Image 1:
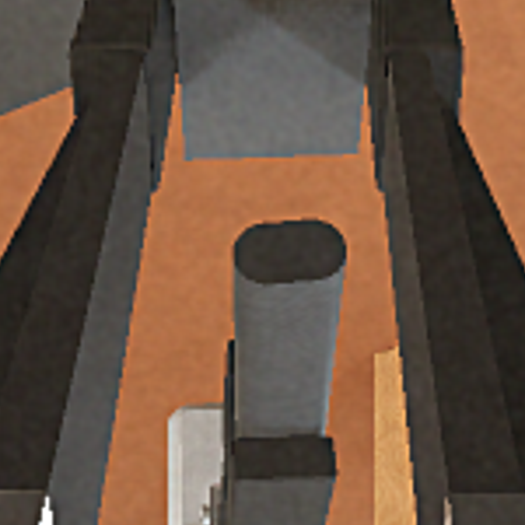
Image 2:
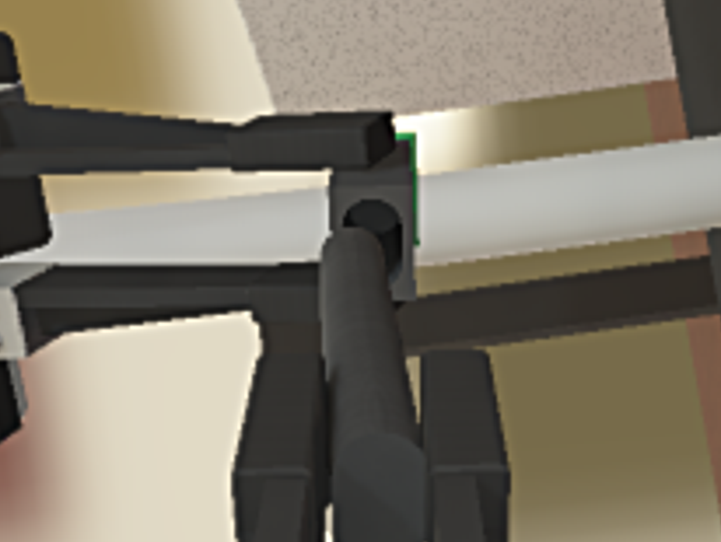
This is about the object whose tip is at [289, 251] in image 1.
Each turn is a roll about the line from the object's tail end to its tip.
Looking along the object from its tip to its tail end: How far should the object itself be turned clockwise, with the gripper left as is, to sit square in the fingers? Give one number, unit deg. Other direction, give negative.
2
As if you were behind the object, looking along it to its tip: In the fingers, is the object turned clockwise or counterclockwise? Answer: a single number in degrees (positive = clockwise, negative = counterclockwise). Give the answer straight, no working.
2
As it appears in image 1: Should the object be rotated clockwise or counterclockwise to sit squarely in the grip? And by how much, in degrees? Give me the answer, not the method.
Clockwise, 2°
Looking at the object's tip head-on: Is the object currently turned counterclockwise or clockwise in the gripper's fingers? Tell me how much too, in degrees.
Counterclockwise, 2°
